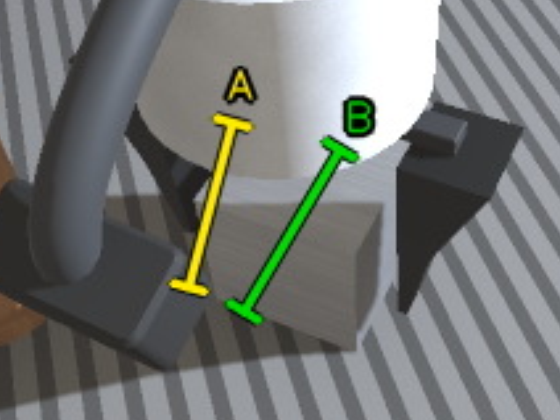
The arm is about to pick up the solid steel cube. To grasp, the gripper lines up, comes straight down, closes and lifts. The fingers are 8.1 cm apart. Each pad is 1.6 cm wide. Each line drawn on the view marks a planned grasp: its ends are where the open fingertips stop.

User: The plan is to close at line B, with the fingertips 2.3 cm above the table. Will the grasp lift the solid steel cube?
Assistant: Yes
